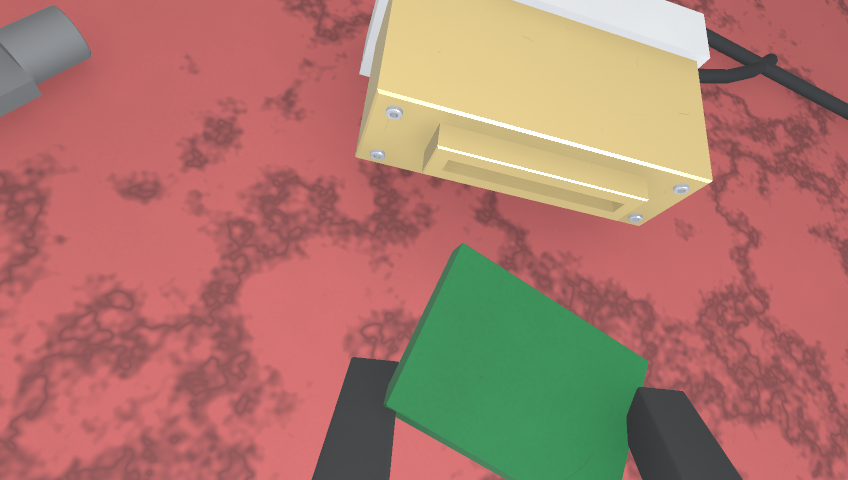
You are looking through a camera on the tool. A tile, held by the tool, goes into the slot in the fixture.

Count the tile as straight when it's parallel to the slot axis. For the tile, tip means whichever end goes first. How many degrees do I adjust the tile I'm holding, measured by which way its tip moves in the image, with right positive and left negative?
-16°
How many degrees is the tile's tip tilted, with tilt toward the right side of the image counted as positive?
16°
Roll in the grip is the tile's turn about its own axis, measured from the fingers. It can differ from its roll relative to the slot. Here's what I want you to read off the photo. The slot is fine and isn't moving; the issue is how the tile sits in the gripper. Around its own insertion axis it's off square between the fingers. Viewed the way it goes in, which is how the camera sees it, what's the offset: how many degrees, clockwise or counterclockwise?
19 degrees clockwise
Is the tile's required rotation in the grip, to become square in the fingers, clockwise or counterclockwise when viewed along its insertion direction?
Counterclockwise
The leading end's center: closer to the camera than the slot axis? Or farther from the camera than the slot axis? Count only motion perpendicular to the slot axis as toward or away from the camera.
closer
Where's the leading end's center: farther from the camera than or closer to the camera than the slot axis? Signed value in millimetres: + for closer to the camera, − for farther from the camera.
10.1
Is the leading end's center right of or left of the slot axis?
right
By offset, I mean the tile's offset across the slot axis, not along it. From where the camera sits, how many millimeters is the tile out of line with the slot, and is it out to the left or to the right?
4.3 mm, to the right
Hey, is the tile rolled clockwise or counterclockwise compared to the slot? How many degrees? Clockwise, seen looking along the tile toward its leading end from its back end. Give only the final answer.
clockwise, 6°
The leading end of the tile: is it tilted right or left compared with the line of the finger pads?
right
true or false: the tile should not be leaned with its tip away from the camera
true
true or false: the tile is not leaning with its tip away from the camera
false
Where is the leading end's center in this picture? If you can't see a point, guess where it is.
x=552, y=306
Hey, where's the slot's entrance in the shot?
x=535, y=187
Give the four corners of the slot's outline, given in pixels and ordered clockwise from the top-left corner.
x=448, y=159, x=624, y=204, x=613, y=212, x=441, y=170
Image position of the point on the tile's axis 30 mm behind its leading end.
x=507, y=438
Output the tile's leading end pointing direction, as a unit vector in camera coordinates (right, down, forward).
[0.40, -0.77, 0.49]
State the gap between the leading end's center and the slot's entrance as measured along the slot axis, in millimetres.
35.4 mm
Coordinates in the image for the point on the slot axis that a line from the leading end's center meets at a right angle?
x=532, y=318
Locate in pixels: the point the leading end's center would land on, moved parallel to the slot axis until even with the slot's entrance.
x=553, y=166
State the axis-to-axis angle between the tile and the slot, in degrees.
19°
